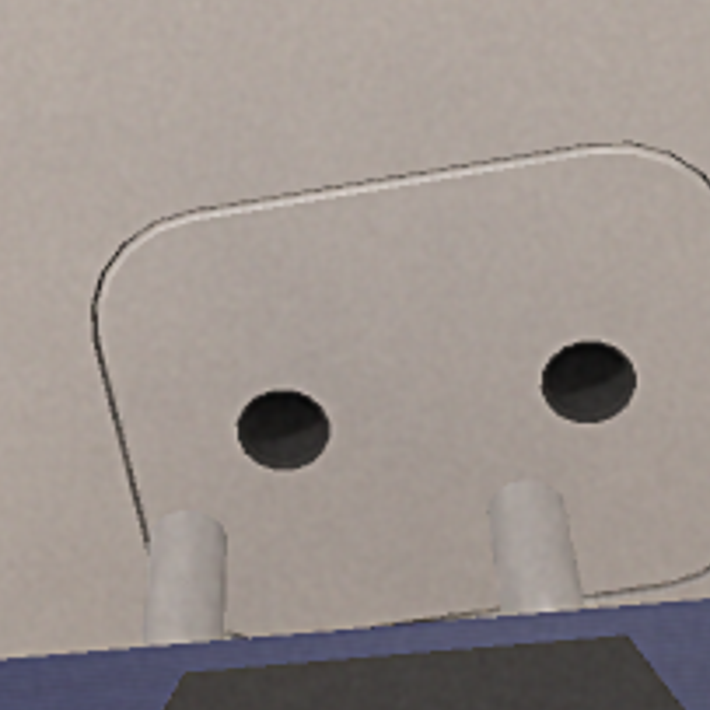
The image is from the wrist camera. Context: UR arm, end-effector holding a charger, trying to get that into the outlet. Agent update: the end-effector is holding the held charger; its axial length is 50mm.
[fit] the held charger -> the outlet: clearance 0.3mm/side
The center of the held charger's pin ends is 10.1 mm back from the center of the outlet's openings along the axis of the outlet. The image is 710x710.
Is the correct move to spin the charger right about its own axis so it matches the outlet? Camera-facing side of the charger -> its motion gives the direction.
no
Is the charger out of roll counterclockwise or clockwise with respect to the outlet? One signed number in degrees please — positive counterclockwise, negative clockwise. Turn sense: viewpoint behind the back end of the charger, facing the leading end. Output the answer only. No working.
-4.6
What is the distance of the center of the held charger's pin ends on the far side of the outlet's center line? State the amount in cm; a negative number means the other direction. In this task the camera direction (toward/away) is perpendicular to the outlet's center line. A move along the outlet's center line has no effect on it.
0.0
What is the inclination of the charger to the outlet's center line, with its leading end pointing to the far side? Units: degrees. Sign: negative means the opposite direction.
-8.1
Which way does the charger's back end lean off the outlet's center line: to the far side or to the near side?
far side
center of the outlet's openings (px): x=435, y=406
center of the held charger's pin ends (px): x=356, y=518
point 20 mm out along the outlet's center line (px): x=458, y=642
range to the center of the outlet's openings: 11.7 cm
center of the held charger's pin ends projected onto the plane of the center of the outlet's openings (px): x=353, y=410
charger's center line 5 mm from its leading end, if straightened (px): x=357, y=579
